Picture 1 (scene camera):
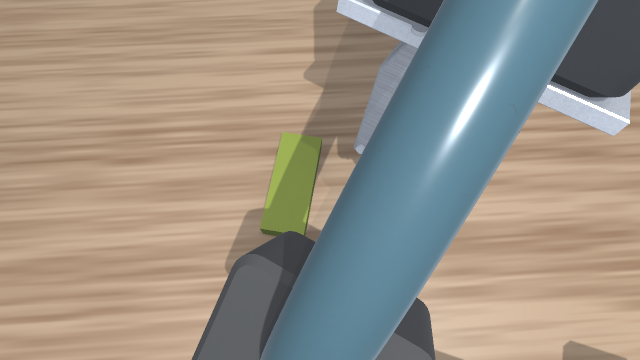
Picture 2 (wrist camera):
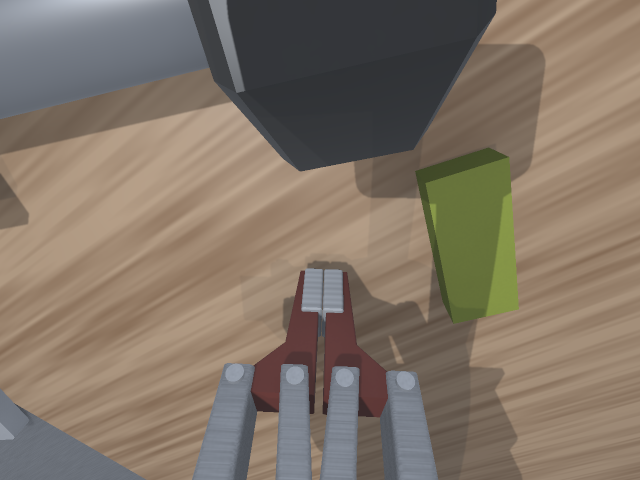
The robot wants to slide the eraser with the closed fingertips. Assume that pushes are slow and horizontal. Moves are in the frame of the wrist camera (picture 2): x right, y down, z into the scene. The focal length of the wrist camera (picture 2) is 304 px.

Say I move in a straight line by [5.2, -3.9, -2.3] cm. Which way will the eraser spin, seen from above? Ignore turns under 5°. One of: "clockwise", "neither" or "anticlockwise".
clockwise
